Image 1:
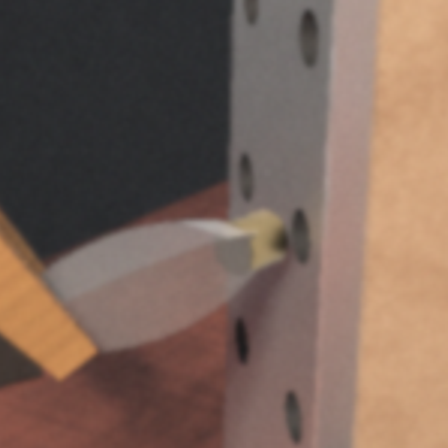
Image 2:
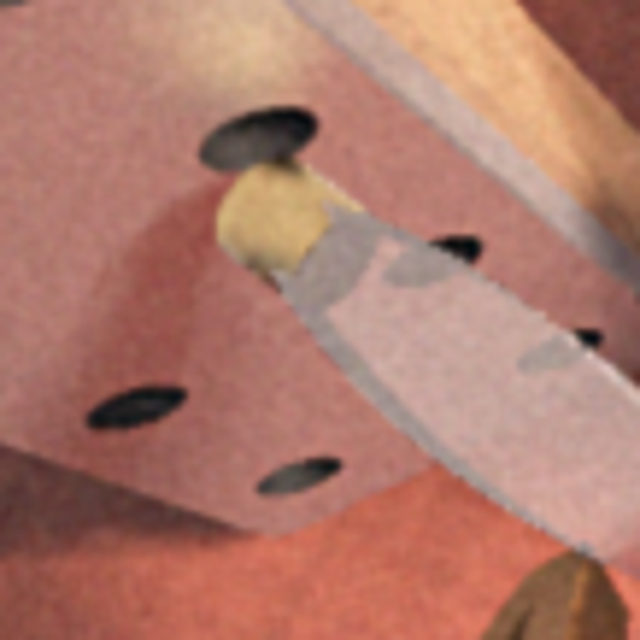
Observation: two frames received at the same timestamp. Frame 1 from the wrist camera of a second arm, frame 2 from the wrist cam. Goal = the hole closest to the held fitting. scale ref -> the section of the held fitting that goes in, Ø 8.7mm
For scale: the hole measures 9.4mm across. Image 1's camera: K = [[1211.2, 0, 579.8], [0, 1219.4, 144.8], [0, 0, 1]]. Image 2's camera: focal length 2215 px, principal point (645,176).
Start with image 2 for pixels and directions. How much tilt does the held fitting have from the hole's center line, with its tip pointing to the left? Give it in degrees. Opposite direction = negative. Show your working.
Tip at (259,203)
30 mm back along its center line: (554,432)
If it were straight, that would be at (380,577)
The difference has a component of 208.3 px to the right
At about 14.77 px/mm, that's 208.3 / 14.77 = 14.1 mm
Its tail end leans asin(14.1 / 30) = 28° that way, so its tip points to the left
Answer: 28
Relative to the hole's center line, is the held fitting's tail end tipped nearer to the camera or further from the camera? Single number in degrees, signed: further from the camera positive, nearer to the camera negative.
-11
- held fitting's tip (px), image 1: (269,235)
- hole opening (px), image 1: (300,236)
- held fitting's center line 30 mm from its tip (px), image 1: (123,291)
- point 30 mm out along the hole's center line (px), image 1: (110,256)
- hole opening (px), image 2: (259,140)
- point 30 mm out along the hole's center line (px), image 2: (379,504)
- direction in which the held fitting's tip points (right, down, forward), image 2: [-0.74, -0.51, 0.43]
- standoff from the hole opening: 4.8 mm
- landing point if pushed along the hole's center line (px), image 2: (241,148)
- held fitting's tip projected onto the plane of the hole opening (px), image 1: (297,232)
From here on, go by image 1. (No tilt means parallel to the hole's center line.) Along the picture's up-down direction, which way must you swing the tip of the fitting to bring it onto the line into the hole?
Downward
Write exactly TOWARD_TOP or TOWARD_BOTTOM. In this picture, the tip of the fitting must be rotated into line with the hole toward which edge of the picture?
TOWARD_BOTTOM
